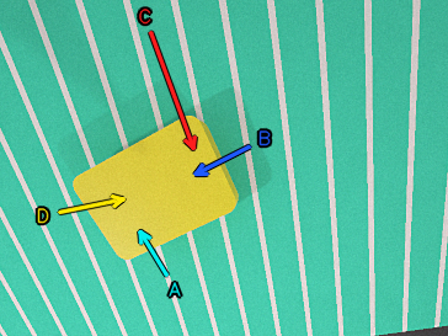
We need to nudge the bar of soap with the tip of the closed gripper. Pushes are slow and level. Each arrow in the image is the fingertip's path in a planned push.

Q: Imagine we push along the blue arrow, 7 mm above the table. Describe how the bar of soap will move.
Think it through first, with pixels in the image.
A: The push goes from [249, 146] to [196, 173].
In the image, it goes mostly left.
The center of mass is at [161, 192].
The push's line passes through the center of mass.
Pushing left, through the center of mass, slides it with almost no turn.
Answer: It slides along with almost no turn.
